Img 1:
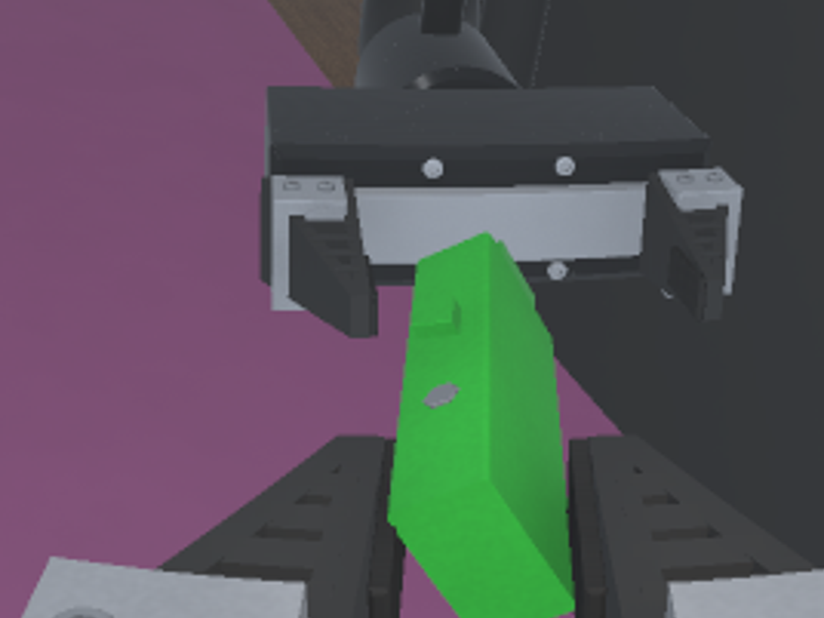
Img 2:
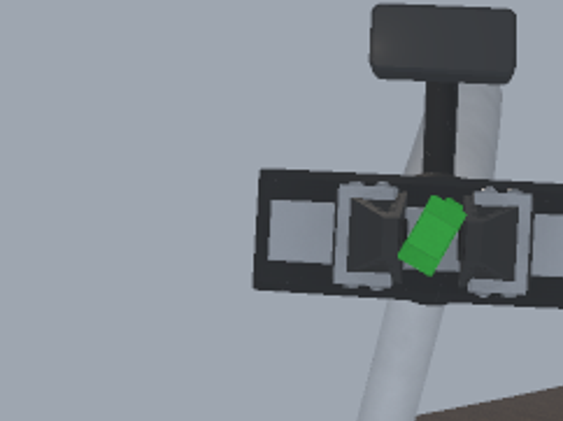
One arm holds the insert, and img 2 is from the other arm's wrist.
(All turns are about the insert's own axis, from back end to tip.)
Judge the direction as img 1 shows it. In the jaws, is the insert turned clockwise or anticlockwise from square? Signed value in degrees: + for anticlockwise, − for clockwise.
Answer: 27
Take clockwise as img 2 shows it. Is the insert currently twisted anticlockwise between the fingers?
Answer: No
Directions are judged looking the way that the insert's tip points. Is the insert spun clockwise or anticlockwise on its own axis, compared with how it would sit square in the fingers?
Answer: Anticlockwise
